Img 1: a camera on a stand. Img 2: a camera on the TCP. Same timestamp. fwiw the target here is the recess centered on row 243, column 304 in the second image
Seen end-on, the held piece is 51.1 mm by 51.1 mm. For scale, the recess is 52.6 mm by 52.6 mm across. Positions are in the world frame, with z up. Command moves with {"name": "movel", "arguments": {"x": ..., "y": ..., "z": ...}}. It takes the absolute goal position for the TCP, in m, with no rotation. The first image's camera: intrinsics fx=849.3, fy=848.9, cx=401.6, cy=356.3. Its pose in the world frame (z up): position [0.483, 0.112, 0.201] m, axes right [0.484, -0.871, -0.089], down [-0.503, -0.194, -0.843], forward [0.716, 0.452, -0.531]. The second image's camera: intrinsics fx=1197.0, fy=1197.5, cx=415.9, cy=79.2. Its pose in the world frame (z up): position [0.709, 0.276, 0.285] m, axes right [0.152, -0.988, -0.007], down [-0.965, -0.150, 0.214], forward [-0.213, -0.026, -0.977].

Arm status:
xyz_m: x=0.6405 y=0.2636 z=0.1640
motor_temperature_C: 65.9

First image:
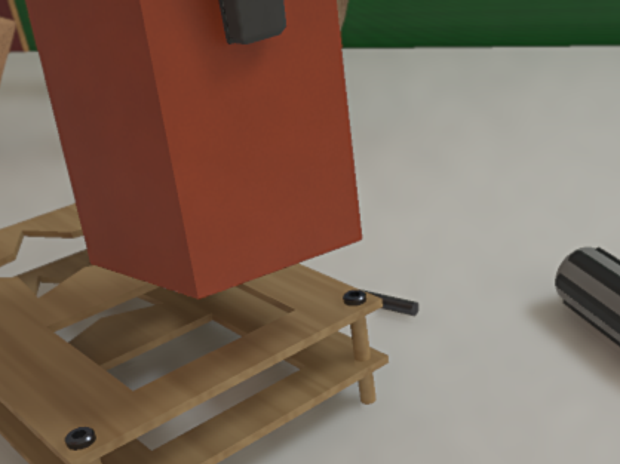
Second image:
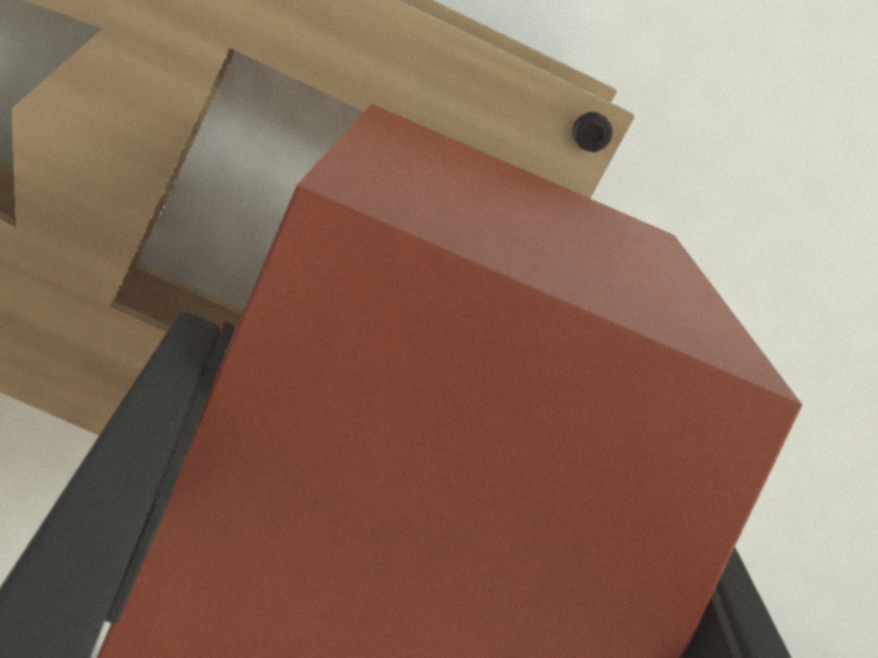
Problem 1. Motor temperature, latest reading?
65.9 C
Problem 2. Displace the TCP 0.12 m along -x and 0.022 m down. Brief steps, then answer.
Now at x=0.6405 y=0.2636 z=0.1640
Move by x=-0.1200 y=0.0000 z=-0.0220
x: 0.6405 - 0.1200 = 0.5205
y: 0.2636 + 0.0000 = 0.2636
z: 0.1640 - 0.0220 = 0.1420
So: {"name": "movel", "arguments": {"x": 0.5205, "y": 0.2636, "z": 0.1420}}
